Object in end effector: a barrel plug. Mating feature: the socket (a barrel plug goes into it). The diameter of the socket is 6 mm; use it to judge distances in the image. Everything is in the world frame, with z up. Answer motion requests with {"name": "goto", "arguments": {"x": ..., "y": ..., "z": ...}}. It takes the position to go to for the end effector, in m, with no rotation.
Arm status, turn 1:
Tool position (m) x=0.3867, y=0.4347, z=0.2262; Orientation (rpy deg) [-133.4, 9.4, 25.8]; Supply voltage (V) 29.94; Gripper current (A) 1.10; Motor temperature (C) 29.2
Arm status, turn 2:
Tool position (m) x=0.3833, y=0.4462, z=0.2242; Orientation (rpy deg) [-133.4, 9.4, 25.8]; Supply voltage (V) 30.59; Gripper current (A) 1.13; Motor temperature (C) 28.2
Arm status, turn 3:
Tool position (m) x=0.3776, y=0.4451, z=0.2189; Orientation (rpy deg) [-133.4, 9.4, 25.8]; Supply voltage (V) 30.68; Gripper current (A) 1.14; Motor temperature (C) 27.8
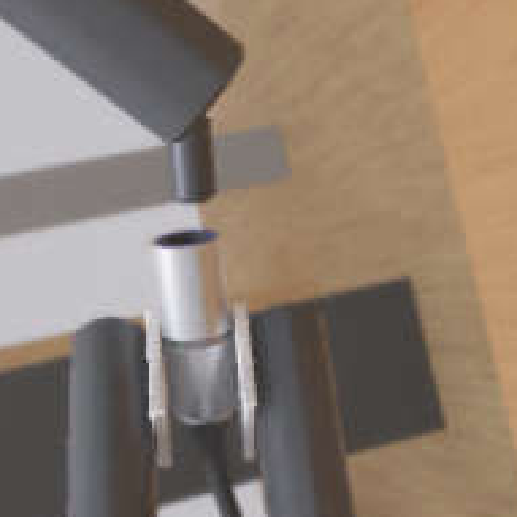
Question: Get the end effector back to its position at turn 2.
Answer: {"name": "goto", "arguments": {"x": 0.3833, "y": 0.4462, "z": 0.2242}}
